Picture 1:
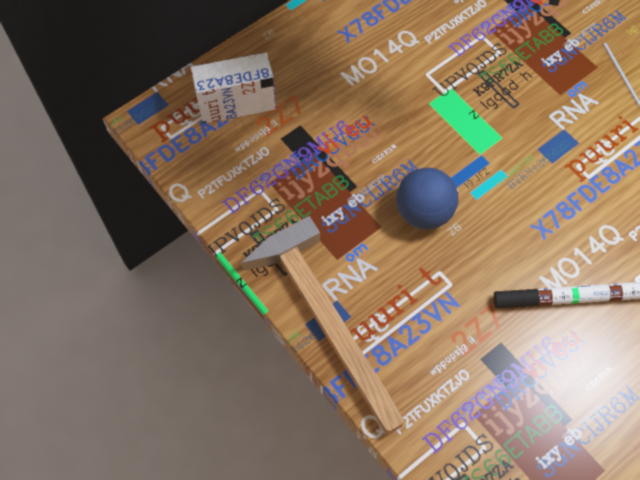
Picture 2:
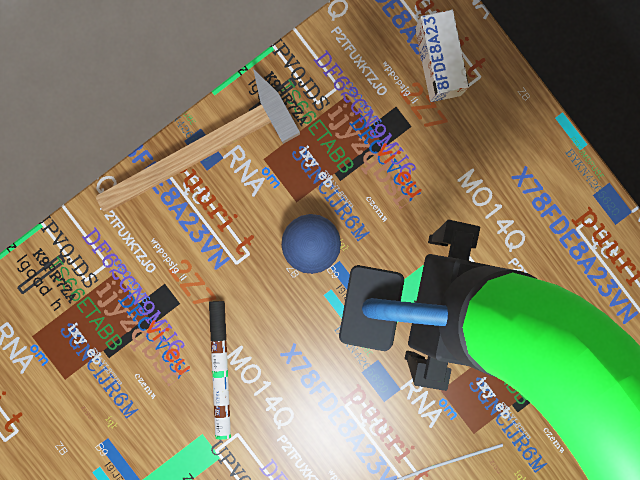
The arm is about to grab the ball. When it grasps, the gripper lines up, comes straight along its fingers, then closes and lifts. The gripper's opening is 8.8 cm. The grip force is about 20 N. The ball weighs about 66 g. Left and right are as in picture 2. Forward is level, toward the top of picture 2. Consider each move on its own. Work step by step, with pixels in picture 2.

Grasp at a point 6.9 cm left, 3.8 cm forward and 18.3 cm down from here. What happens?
Open fingertips: (323, 291) and (341, 205)
Their height above the table: 3.1 cm
Way in: clear.
The fingers overlap it by 1.6 cm from their tips.
They meet a corner or a slope.
That's too steep for friction to hold.
Answer: It slips out as the fingers close.

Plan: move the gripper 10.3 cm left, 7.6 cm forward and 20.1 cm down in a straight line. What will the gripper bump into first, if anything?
Path of the gripper's tip: (420, 297) to (299, 211)
Height above the table: 21.4 cm to 1.2 cm
After 19.7 cm, a finger hits the ball at (310, 268).
Answer: The ball
